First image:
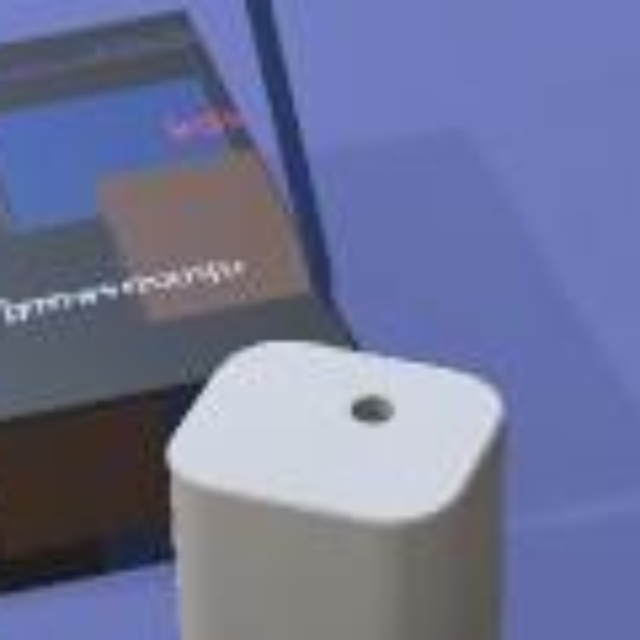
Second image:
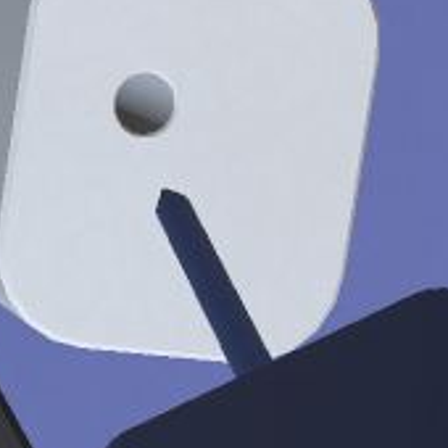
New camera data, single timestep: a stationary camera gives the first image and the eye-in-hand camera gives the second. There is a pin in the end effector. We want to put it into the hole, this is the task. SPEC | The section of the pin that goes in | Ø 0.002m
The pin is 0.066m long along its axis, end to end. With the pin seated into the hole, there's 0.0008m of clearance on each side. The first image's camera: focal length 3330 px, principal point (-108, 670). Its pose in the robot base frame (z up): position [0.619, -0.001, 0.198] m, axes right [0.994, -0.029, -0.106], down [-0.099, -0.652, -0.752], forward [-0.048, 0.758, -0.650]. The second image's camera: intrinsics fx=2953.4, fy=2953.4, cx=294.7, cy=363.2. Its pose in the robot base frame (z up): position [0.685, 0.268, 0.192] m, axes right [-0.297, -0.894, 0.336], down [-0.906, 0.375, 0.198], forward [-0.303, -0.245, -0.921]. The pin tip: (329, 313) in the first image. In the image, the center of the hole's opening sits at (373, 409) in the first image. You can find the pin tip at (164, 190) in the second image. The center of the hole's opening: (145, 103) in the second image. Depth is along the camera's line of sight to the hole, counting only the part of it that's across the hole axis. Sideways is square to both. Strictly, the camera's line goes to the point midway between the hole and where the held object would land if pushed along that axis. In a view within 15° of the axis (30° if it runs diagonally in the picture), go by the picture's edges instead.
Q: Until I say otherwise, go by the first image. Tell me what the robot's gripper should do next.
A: Tilt the pin's back end 10.4° right and 9.1° to the near side, pivoting on its tip. Move the pin 0.0035 m right and 0.0023 m to the near side. Then slide it straight in.
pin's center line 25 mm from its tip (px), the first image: (266, 39)
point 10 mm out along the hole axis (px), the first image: (371, 312)
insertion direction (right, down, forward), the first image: [0.11, 0.75, 0.65]
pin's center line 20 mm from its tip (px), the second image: (234, 329)
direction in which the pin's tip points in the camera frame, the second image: [-0.22, -0.40, 0.89]
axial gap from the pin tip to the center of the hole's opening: 0.0085 m
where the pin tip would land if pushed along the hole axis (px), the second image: (121, 169)
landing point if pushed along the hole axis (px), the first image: (331, 394)
